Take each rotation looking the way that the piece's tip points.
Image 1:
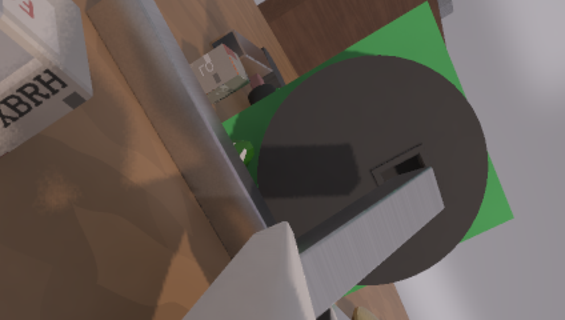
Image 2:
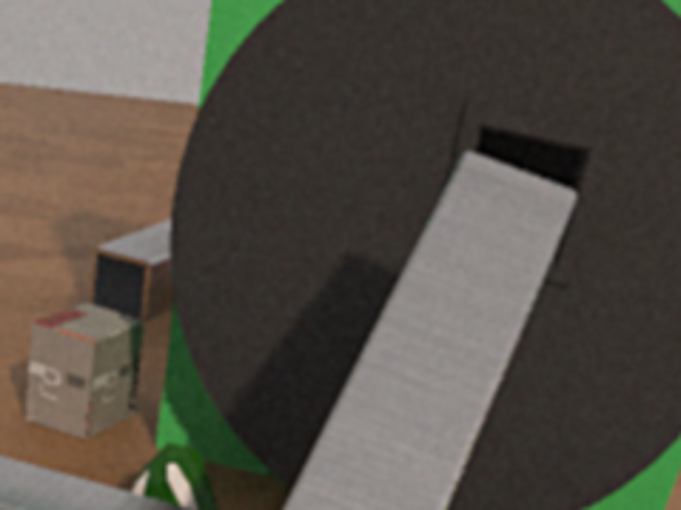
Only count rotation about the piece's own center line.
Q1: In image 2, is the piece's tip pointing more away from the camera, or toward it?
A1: Away

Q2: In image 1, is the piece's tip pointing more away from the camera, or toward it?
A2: Away

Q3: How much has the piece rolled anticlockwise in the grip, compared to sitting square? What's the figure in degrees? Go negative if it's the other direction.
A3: 7
